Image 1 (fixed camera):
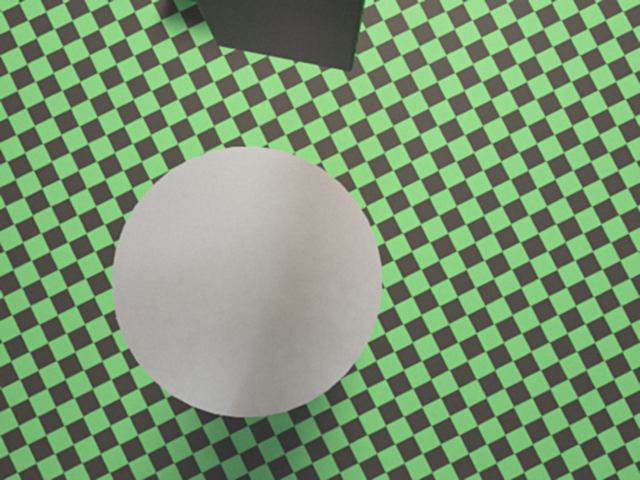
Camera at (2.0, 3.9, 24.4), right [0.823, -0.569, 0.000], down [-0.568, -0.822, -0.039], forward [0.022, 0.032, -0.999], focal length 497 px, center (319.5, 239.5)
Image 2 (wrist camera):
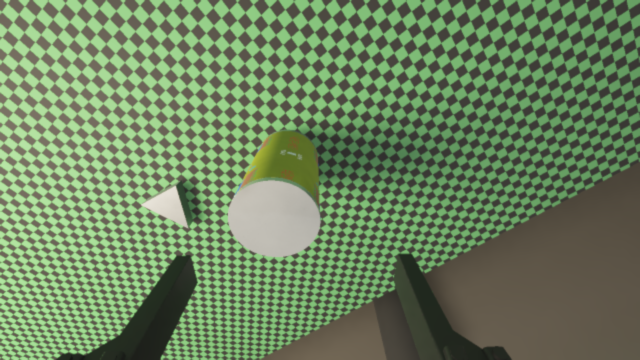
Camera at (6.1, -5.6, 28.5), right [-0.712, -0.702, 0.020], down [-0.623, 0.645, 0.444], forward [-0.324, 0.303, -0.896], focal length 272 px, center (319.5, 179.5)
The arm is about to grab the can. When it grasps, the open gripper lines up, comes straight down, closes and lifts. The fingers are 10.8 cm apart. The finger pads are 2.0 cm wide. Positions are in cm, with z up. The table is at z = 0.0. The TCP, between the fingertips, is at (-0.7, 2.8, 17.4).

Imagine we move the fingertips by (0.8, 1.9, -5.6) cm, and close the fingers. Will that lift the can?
Yes

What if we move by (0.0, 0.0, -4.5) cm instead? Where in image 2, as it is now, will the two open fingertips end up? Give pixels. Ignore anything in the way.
(220, 221) and (378, 220)

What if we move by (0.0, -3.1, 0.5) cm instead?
(226, 242) and (448, 240)

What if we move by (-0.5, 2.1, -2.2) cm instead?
(196, 266) and (366, 264)

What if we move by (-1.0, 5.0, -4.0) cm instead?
(188, 273) and (335, 271)
